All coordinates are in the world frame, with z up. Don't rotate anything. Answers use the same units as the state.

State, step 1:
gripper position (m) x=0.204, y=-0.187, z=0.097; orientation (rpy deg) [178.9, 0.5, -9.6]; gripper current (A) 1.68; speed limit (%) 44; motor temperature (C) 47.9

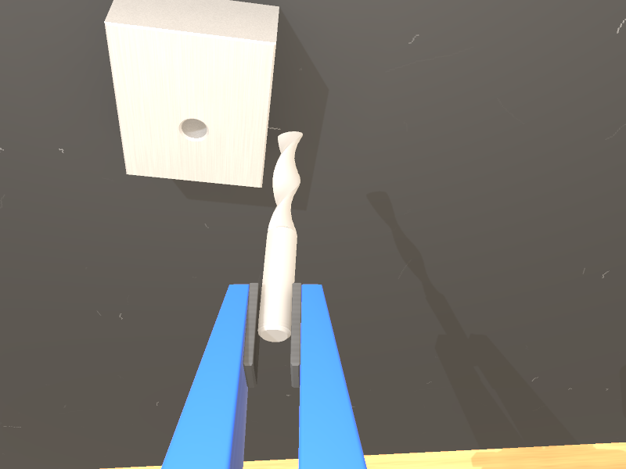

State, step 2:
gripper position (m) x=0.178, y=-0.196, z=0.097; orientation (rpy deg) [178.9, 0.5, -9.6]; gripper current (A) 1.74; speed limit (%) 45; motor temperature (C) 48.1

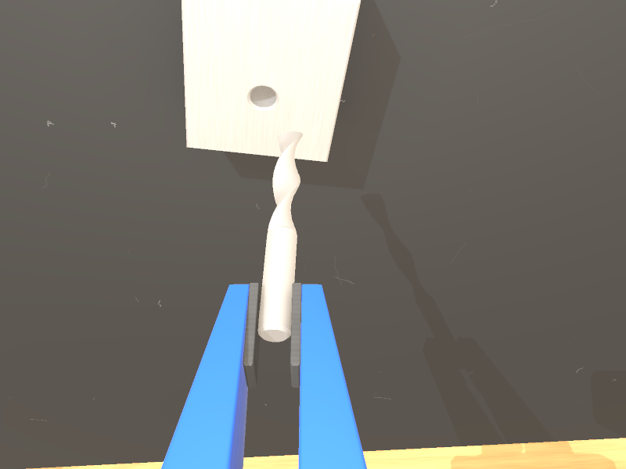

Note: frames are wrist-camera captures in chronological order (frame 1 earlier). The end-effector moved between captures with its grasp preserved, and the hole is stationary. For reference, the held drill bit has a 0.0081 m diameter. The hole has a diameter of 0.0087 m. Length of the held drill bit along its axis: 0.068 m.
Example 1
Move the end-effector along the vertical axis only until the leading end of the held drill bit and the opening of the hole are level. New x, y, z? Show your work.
Now at x=0.178, y=-0.196, z=0.097
Move by x=0.000, y=0.000, z=-0.019
x: 0.178 + 0.000 = 0.178
y: -0.196 + 0.000 = -0.196
z: 0.097 - 0.019 = 0.078
So: x=0.178, y=-0.196, z=0.078

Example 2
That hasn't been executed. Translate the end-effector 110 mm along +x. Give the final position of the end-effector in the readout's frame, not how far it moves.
x=0.288, y=-0.196, z=0.097

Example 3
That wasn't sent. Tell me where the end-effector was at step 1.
x=0.204, y=-0.187, z=0.097

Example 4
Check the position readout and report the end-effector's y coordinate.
-0.196 m
